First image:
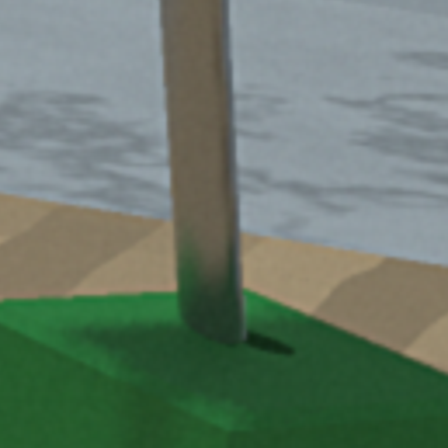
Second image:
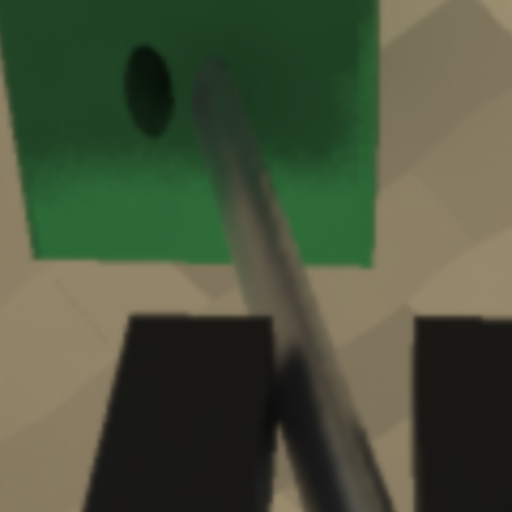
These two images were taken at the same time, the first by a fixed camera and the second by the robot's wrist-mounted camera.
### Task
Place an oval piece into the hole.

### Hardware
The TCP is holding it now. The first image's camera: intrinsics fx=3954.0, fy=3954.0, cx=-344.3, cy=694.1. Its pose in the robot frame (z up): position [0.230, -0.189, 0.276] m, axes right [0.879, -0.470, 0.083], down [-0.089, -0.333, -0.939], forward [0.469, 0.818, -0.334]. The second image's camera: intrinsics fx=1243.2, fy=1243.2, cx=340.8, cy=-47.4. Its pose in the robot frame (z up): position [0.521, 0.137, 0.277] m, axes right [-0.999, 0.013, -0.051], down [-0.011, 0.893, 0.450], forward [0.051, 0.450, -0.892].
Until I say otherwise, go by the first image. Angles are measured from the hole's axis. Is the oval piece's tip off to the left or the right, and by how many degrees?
The right, 9°

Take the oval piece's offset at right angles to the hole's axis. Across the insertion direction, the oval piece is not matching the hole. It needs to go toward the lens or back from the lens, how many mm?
Back from the lens, 5 mm.

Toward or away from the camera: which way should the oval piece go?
Away from the camera

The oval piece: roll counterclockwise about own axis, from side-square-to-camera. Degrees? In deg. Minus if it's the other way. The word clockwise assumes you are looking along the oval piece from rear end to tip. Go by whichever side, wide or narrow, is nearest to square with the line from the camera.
33

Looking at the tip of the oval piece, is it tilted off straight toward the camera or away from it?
Away

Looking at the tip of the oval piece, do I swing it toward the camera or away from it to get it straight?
Toward

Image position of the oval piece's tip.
(212, 328)

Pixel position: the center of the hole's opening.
(260, 341)

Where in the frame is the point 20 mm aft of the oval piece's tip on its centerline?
(204, 192)

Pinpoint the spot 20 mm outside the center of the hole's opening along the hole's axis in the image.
(280, 194)

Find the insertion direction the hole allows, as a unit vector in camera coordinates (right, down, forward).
[-0.08, 0.94, 0.33]

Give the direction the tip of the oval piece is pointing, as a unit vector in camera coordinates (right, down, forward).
[0.13, 0.83, 0.54]

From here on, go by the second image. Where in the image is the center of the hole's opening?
(149, 92)

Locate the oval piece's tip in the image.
(214, 103)

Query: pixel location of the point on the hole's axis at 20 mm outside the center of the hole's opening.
(114, 194)

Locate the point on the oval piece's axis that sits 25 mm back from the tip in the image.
(249, 213)

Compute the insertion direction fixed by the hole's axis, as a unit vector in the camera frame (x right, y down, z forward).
[0.05, -0.45, 0.89]

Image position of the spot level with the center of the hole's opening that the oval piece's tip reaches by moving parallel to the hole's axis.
(216, 93)

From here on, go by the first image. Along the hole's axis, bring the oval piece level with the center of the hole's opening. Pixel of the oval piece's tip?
(209, 344)

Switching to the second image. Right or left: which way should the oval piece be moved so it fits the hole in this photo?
left

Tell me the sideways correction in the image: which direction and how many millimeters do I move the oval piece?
Left, 8 mm
